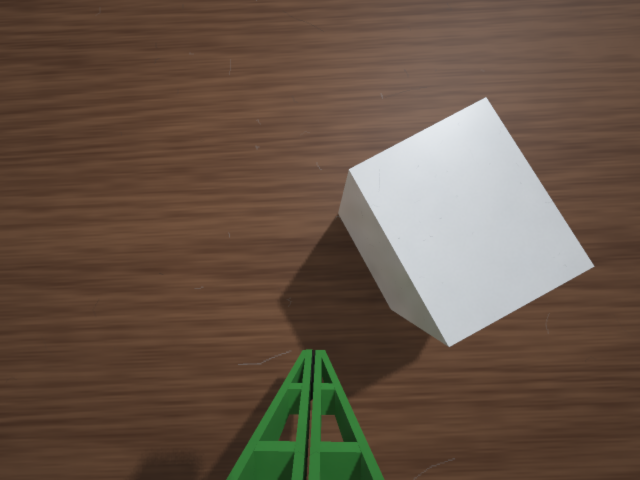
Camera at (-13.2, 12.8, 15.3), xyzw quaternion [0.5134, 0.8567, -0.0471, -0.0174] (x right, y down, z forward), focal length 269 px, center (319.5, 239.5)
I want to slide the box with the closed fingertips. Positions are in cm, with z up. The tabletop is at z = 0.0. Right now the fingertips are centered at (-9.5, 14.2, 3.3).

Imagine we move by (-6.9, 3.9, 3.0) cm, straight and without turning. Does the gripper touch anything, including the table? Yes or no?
Yes

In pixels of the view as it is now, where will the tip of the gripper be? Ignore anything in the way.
(513, 256)

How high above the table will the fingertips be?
6.3 cm

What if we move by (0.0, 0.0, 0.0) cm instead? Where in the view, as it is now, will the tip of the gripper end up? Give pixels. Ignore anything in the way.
(314, 358)

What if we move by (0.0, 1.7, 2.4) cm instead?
(354, 407)

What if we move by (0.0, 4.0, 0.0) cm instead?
(398, 405)

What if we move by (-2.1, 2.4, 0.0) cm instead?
(386, 340)
